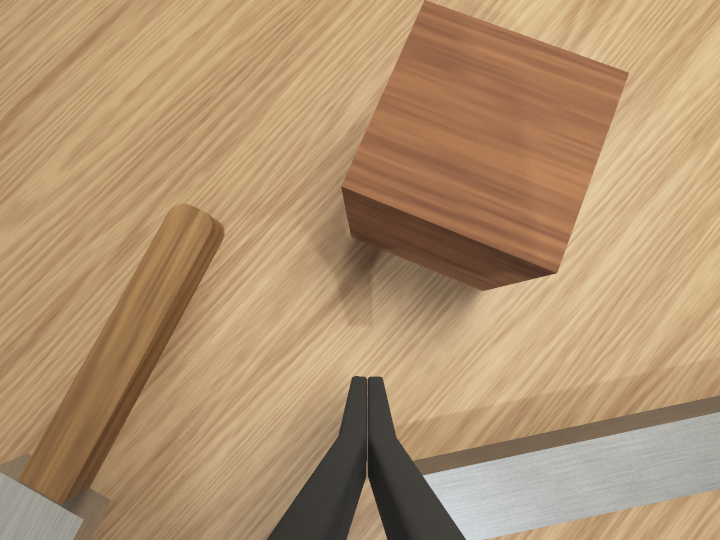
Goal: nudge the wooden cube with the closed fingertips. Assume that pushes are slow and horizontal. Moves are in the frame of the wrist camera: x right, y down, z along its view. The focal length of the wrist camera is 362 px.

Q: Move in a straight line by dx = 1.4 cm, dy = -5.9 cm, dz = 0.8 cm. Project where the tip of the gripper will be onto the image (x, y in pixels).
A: [411, 206]

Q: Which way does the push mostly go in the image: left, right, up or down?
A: up

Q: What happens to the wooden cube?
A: It slides, and turns clockwise by about 15° (seen from above).
